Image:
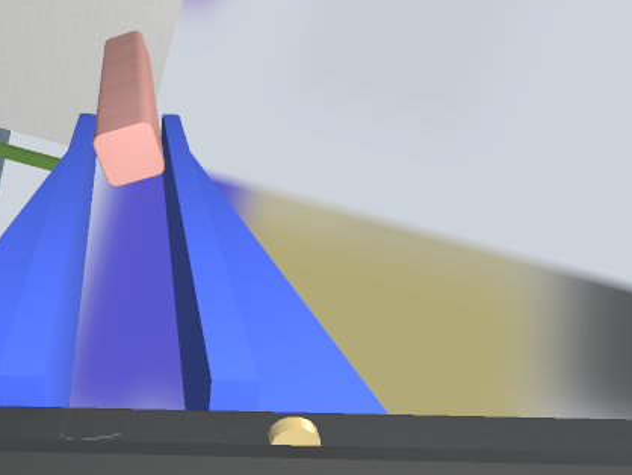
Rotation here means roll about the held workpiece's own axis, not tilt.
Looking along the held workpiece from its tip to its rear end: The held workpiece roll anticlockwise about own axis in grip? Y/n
no
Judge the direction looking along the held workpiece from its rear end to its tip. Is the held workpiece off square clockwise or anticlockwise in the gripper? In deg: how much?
18 degrees anticlockwise
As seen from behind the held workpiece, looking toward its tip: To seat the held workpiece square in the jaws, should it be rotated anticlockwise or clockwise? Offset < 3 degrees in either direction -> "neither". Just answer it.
clockwise
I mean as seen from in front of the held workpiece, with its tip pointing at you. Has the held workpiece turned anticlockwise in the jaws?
no
